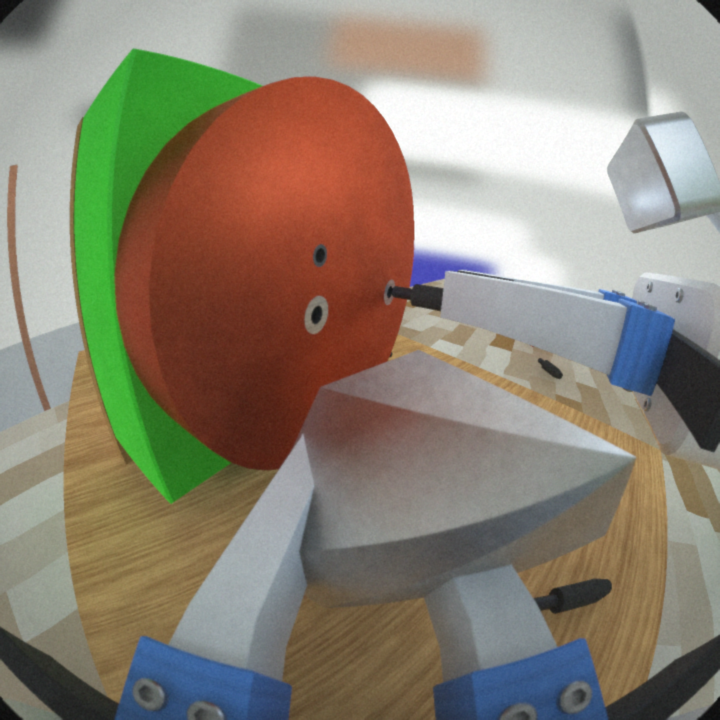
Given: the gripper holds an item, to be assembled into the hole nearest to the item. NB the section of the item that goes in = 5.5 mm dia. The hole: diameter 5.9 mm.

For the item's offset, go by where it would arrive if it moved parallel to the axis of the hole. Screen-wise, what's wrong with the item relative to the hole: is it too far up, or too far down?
It's too far up on the screen.
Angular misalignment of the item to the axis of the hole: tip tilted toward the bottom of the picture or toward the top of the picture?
down
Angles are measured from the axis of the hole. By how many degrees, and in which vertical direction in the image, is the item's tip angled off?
2.4° down
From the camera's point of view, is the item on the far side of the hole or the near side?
The far side
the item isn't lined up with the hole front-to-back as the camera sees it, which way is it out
back, away from the camera
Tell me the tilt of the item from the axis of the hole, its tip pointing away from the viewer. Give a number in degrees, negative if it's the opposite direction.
4.4
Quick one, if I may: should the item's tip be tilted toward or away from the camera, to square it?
Toward
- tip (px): (393, 291)
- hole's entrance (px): (389, 292)
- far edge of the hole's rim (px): (392, 292)
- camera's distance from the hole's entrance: 14.1 cm
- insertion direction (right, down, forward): [-0.87, -0.27, 0.42]
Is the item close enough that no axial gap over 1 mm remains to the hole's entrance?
yes
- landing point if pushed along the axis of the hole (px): (392, 291)
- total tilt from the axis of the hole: 5.0 degrees
